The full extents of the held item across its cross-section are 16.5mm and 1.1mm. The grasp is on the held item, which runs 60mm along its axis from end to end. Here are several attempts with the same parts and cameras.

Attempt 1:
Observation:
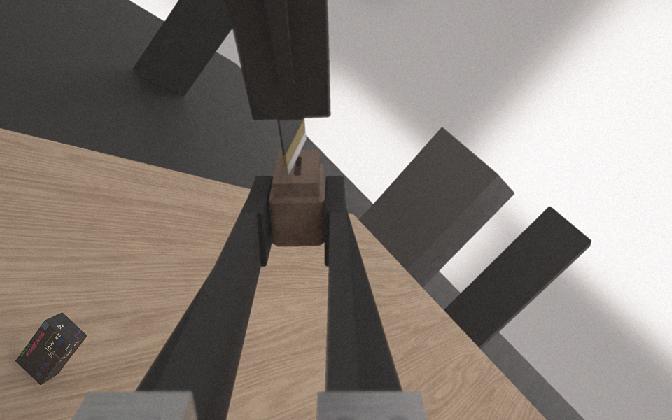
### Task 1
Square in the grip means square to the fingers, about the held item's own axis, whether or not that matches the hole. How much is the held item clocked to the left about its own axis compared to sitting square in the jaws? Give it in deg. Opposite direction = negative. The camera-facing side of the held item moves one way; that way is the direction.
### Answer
21
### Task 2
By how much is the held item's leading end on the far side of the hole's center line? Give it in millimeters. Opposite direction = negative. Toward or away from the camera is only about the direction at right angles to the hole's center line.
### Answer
-6.9
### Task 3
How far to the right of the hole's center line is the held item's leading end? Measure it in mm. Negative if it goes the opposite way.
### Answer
-0.4
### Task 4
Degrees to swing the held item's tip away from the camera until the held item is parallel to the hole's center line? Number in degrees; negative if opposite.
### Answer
-29
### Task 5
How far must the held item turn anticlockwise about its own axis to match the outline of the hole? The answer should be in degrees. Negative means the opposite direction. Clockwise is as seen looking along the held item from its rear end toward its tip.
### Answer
21

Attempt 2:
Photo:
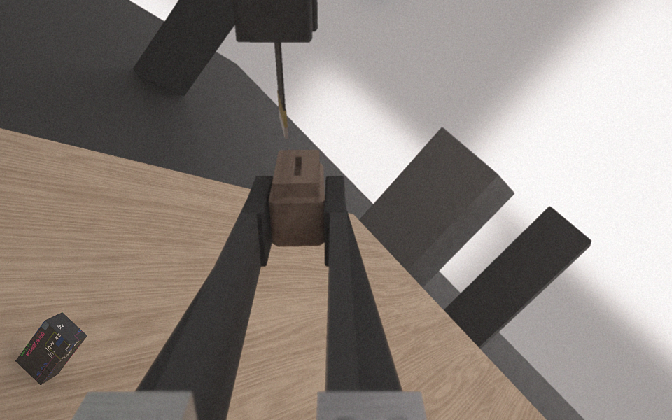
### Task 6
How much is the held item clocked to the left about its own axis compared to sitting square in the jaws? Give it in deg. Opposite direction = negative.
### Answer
-14
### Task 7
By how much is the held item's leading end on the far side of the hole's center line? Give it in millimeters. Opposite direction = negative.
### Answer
3.2
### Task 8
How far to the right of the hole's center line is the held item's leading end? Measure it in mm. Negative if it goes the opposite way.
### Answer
-4.3
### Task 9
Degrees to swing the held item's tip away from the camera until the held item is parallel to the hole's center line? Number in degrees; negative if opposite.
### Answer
-10
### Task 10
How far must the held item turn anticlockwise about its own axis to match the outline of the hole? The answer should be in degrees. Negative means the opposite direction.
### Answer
-10

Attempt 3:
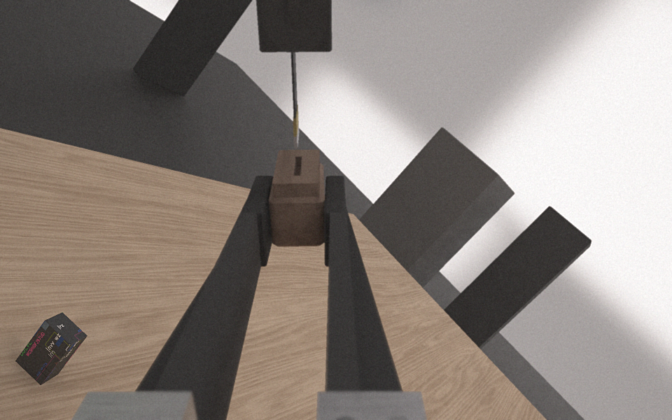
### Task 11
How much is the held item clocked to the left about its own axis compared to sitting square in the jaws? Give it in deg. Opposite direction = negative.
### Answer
0
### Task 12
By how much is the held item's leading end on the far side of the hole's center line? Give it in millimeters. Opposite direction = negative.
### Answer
0.0
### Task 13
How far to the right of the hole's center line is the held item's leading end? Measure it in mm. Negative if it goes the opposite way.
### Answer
0.0
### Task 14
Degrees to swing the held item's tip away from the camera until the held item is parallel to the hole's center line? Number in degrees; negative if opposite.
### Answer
0
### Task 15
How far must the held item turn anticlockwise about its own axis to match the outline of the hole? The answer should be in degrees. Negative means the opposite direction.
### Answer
0
